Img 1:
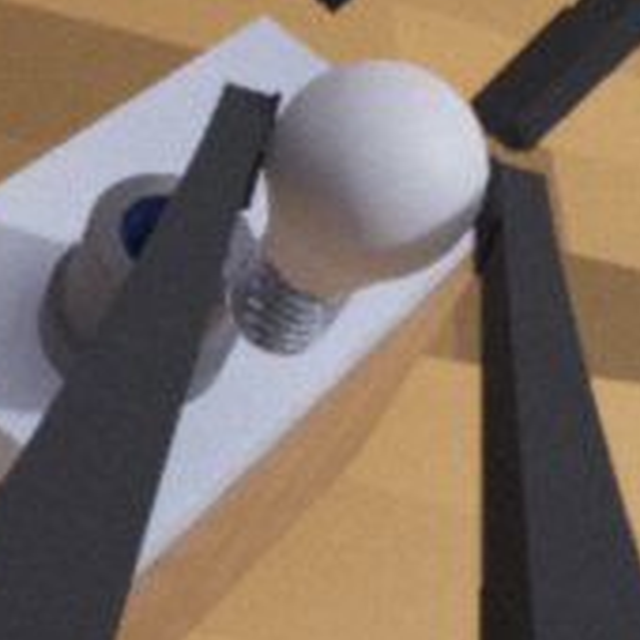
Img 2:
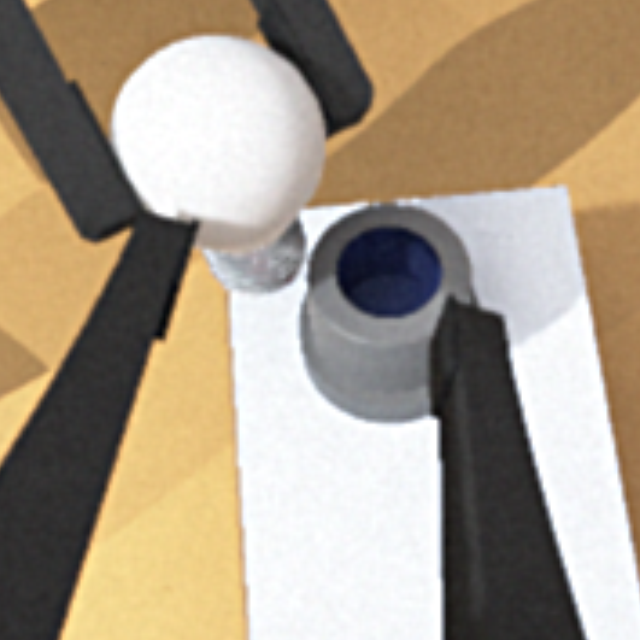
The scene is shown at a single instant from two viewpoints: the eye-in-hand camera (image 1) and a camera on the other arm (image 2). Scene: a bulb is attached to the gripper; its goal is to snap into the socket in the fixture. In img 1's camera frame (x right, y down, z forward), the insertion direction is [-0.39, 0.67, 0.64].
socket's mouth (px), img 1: (175, 237)
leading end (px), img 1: (272, 313)
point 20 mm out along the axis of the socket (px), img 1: (218, 137)
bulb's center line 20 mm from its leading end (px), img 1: (339, 221)
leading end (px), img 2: (259, 254)
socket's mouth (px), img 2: (388, 271)
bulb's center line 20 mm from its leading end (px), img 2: (233, 183)
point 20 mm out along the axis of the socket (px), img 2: (387, 194)
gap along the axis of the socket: 3.7 mm
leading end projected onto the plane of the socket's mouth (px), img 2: (261, 267)
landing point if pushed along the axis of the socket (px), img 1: (264, 330)
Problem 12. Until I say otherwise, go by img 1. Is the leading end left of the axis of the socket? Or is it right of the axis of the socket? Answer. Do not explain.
right
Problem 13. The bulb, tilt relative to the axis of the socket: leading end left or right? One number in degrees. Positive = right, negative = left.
-6
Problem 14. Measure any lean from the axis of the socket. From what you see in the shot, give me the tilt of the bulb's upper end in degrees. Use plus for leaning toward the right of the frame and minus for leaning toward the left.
6°
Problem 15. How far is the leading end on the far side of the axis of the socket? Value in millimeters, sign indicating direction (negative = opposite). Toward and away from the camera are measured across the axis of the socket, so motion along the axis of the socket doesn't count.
-8.3
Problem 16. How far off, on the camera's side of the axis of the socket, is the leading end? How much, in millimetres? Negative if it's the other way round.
+8.3
